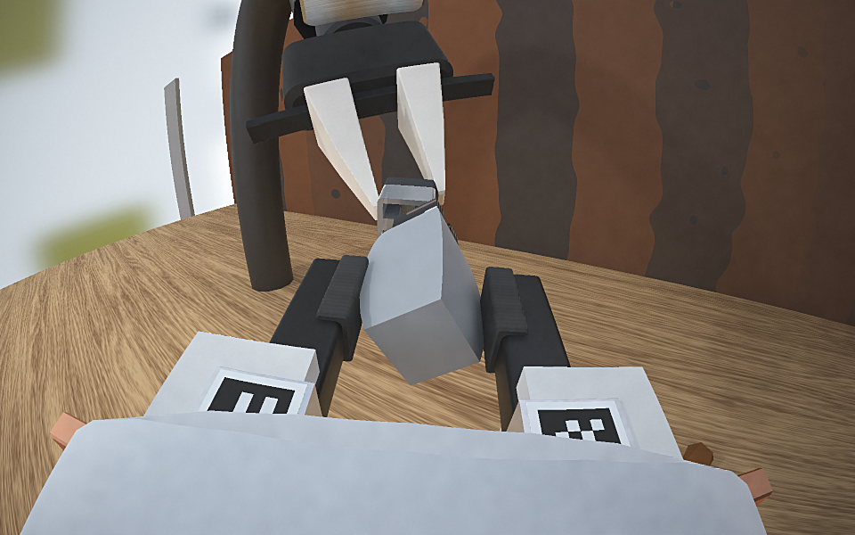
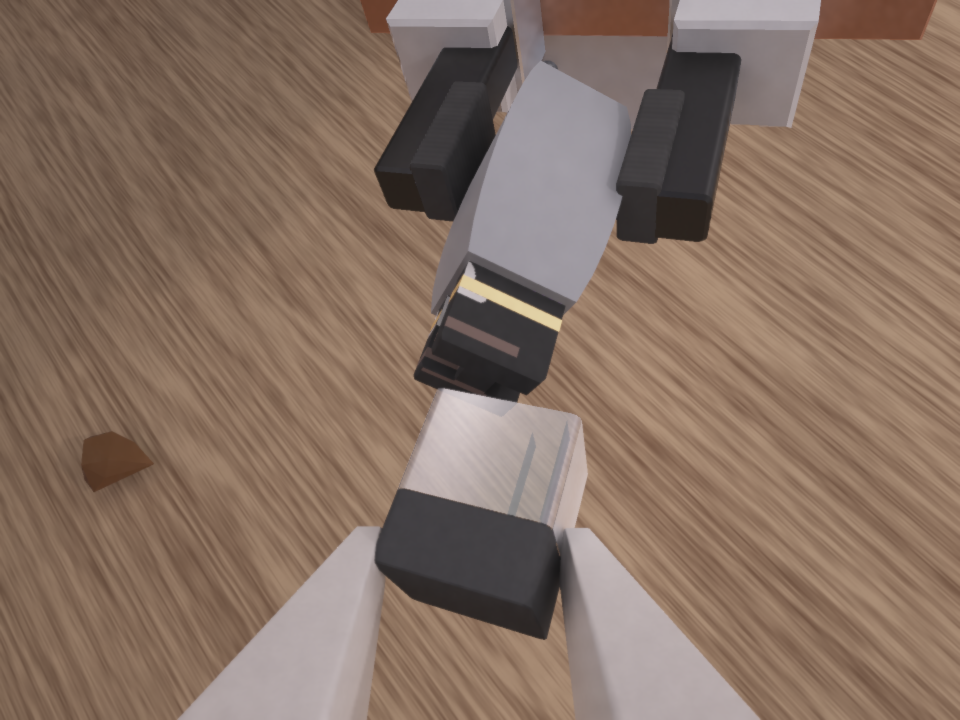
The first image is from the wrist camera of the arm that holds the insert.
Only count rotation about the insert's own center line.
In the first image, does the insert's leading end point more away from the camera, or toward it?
away
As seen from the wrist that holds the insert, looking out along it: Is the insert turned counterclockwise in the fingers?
yes
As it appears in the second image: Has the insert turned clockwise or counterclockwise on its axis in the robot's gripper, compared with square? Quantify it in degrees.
clockwise, 31 degrees
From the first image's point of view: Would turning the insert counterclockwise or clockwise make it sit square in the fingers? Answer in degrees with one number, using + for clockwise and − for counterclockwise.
31
